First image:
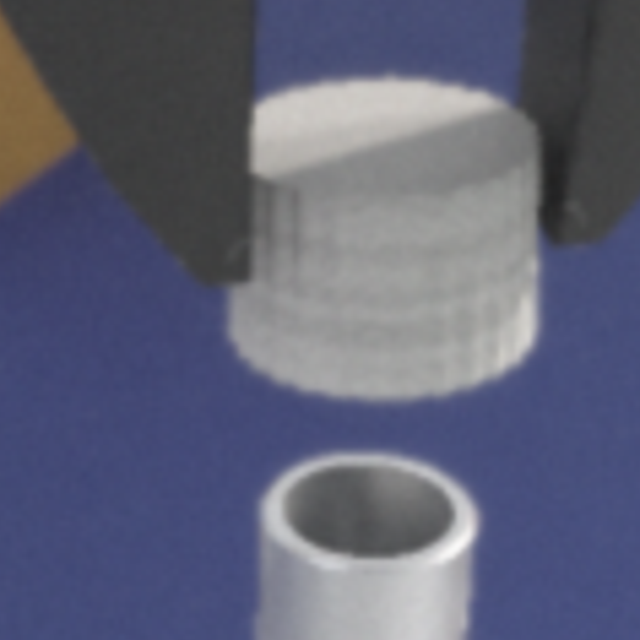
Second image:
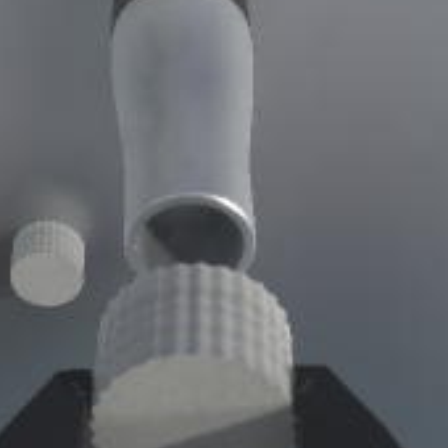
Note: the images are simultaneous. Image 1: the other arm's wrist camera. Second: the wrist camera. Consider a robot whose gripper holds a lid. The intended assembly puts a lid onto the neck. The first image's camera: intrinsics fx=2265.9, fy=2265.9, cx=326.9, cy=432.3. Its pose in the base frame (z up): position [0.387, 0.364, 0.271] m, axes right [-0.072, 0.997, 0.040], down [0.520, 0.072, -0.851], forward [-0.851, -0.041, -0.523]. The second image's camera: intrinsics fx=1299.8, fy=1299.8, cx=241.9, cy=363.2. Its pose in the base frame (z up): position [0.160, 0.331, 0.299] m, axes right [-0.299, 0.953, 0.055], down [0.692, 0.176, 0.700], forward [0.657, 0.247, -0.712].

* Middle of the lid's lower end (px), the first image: [381, 327]
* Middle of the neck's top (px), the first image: [368, 509]
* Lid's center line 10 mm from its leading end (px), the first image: [382, 192]
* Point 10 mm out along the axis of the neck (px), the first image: [375, 389]
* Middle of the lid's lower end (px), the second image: [194, 338]
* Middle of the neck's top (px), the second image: [190, 247]
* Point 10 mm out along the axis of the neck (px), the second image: [192, 304]
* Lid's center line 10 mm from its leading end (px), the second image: [193, 402]
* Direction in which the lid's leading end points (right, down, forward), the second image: [-0.02, -0.67, 0.75]
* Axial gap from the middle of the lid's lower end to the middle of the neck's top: 15.1 mm
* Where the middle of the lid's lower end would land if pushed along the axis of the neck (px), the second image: [191, 249]
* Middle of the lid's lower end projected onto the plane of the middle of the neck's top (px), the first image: [370, 511]
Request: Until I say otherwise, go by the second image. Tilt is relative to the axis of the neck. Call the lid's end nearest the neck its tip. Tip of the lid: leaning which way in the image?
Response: Right
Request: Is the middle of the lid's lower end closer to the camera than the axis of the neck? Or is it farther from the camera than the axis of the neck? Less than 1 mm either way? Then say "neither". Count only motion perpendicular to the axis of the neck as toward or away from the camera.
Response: neither
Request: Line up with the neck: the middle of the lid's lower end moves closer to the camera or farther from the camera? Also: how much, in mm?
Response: 0.4 mm closer
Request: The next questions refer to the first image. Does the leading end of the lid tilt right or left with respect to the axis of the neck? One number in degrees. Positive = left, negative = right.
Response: -2.9
